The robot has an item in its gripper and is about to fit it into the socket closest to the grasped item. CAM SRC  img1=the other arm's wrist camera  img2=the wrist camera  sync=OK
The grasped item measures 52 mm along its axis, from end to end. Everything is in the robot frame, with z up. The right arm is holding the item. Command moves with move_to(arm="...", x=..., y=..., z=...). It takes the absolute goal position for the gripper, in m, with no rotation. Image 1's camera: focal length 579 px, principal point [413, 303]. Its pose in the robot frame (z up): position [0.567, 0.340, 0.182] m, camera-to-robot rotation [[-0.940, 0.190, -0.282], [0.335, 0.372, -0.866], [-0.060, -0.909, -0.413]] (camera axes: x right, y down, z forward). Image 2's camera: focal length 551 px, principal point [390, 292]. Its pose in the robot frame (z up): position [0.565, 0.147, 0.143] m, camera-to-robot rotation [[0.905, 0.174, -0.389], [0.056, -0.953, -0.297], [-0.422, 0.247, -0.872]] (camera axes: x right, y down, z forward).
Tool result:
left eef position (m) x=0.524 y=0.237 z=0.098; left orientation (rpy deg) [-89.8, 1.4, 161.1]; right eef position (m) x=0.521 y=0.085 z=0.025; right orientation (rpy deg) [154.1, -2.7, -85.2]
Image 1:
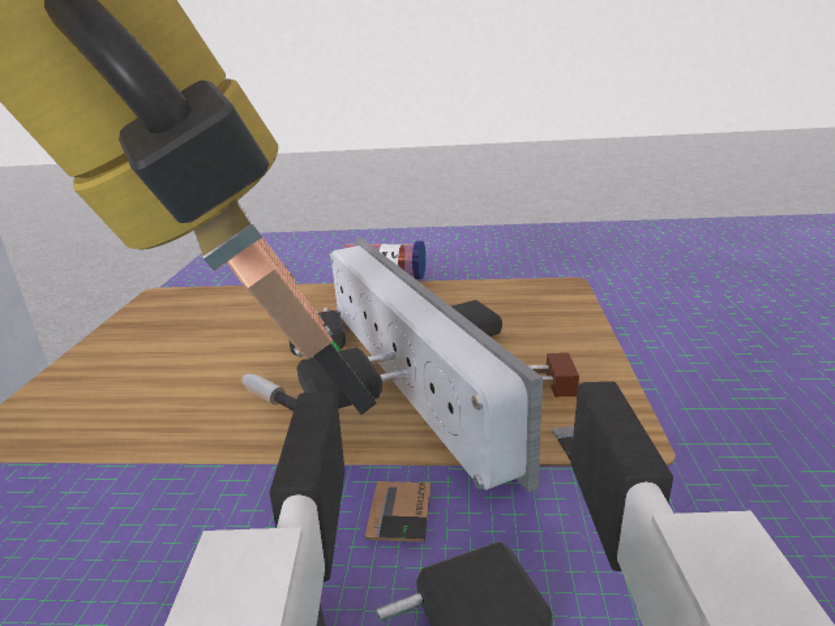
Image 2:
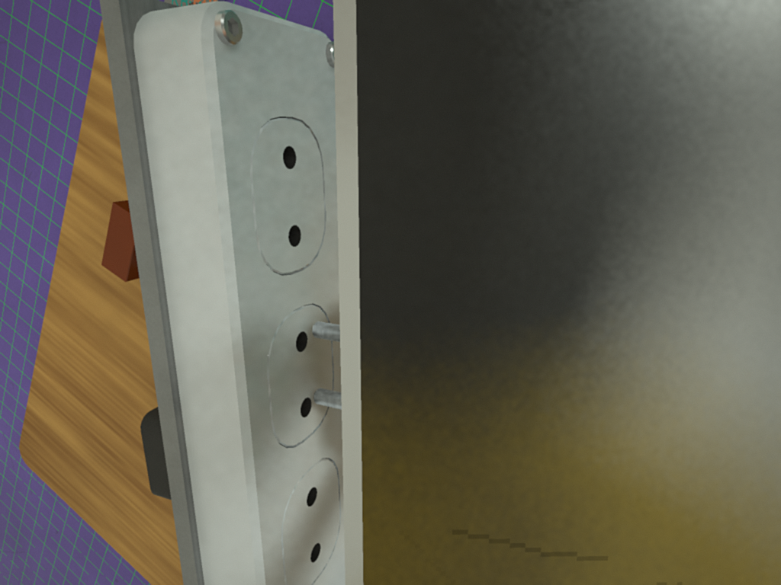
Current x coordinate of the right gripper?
0.521

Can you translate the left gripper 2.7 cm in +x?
move_to(arm="left", x=0.551, y=0.237, z=0.098)
